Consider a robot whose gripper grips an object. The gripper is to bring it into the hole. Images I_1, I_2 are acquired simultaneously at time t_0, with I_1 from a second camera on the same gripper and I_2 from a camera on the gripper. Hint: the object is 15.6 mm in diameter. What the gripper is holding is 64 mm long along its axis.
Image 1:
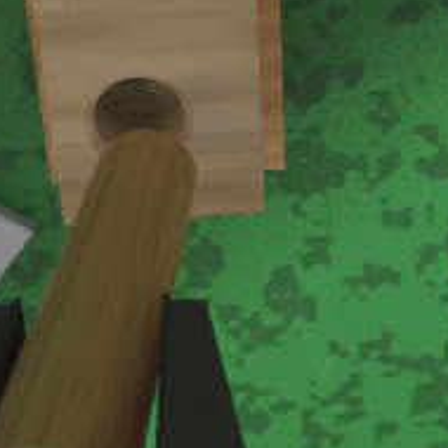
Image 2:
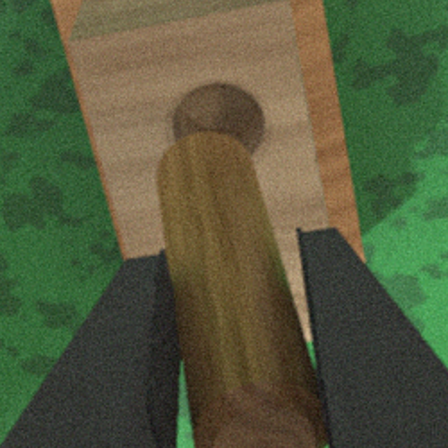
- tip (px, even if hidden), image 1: (149, 167)
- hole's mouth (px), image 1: (138, 122)
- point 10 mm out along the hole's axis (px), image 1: (136, 154)
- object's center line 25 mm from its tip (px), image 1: (119, 265)
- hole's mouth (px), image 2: (218, 129)
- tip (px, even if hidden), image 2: (204, 170)
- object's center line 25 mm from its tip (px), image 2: (222, 256)
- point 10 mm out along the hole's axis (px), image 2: (217, 155)
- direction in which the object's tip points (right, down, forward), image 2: [-0.10, -0.51, 0.86]
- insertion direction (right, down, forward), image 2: [0.03, -0.48, 0.87]
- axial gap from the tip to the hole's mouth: 1.40 cm
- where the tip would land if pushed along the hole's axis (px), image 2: (205, 132)
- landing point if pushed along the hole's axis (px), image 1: (151, 121)
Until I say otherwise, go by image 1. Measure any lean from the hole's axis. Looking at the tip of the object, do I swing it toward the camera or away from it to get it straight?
Toward
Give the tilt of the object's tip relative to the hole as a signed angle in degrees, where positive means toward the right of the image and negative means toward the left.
+7°
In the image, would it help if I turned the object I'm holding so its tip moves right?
No
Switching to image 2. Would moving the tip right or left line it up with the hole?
right
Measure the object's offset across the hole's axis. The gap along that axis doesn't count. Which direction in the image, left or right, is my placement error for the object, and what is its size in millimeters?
Left, 2.1 mm
